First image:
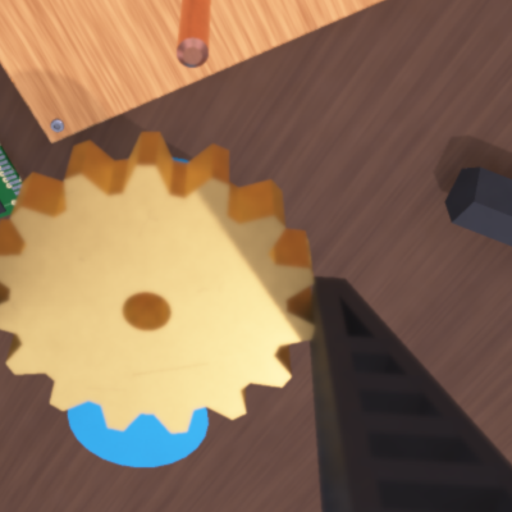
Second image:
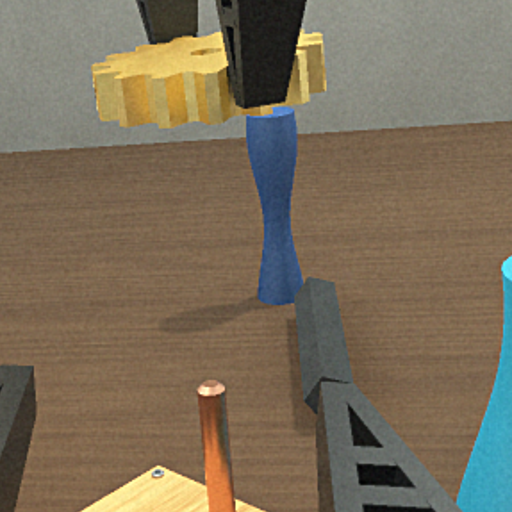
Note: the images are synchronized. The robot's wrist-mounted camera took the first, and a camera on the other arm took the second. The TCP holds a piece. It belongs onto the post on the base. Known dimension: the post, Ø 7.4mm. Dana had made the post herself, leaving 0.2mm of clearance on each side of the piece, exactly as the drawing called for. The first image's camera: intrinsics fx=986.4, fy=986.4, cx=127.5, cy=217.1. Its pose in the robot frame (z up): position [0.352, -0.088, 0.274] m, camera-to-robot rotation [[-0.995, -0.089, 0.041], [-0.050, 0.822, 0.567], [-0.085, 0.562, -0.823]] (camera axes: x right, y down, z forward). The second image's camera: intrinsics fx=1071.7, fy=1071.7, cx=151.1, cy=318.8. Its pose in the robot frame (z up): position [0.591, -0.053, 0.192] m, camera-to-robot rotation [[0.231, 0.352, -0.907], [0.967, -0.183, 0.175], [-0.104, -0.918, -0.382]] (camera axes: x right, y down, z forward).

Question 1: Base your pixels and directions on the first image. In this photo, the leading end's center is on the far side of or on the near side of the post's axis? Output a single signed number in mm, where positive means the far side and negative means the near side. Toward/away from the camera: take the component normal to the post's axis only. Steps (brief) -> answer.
The first image: leading end at (151, 272), post at (192, 55)
The second image: leading end at (211, 98), post at (210, 383)
Let g be the gap along the axis, d the offset away from the first image's camera, and s the offset to the right in the first image
s ≈ -4.1 mm
In the first image it looks 35.9 mm out along the axis: 0.42 g + 0.91 d + 0.02 s = 35.9
In the second image it looks 64.8 mm out along the axis: 0.9 g + 0.11 d + 0.43 s = 64.8
Solving: g = 73.3 mm, d = 5.7 mm
Answer: +5.7
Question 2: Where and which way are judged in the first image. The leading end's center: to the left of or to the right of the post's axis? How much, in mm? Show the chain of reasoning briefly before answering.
Leading end at (151, 272), post at (192, 55)
Gap along the axis ≈ 73.6 mm
Pushed straight on, it lands at (172, 76)
Its miss has a component of 18.3 px left
Scale that way ≈ 4.43 px/mm
Offset = 18.3 / 4.43 = 4.1 mm
Answer: 4.1 mm left
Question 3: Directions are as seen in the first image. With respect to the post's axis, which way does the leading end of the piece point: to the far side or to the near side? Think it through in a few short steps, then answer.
If it were straight, the piece would be seen about 38° from end-on
It's seen about 36° from end-on
Its rear end leans 38 - 36 = 2° to the near side, so its leading end points to the far side
Answer: Far side
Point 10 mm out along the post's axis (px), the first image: (190, 75)
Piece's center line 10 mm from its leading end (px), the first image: (146, 309)
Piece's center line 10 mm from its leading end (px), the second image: (206, 53)
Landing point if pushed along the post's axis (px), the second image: (235, 386)
